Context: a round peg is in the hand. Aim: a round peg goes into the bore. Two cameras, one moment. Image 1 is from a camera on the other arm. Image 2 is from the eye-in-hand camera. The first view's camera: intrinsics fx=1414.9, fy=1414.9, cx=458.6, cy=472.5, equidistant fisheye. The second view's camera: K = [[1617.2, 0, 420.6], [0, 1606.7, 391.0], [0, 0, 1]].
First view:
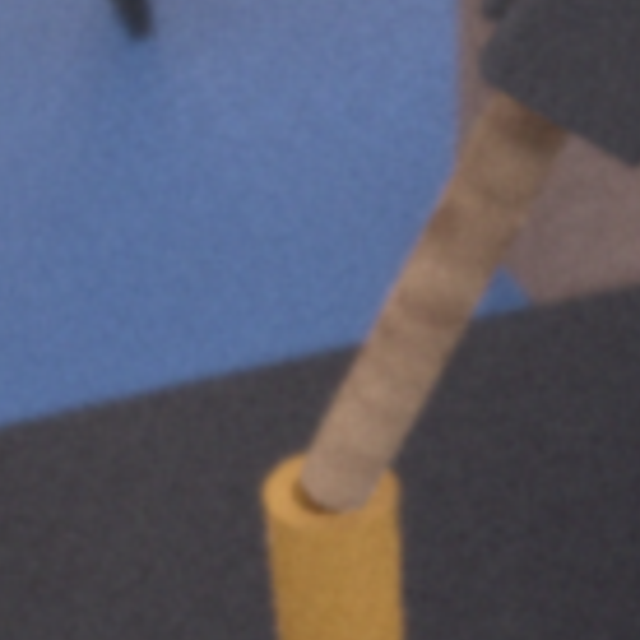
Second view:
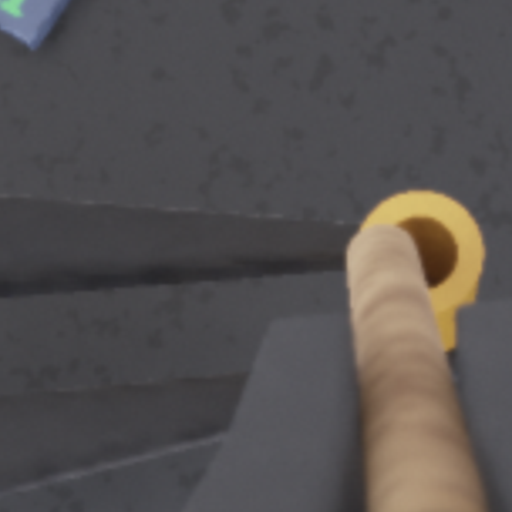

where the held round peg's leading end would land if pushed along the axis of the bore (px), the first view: (333, 514)
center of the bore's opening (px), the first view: (330, 489)
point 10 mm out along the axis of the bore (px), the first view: (325, 409)

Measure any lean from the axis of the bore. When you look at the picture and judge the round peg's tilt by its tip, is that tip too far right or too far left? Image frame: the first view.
The tip is too far left.

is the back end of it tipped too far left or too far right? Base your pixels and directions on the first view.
right
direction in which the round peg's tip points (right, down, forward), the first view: [-0.43, 0.72, 0.54]
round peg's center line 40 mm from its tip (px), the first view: (514, 148)
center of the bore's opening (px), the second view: (419, 253)
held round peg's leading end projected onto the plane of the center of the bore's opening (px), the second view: (382, 262)

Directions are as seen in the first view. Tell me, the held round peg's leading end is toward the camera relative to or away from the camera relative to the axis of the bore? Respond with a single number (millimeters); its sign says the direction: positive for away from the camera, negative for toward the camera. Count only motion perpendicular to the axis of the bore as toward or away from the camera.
-4

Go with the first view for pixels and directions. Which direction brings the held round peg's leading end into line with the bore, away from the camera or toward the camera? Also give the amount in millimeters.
away, 4 mm
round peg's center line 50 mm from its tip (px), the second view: (409, 407)
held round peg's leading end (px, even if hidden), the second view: (382, 256)
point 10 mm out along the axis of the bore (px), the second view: (420, 232)
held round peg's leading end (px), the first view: (332, 490)

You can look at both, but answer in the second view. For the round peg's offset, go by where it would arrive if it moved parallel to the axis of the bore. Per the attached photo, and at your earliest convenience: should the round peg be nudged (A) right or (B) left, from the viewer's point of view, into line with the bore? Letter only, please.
A

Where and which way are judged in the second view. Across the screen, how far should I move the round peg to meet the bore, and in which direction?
4 mm to the right
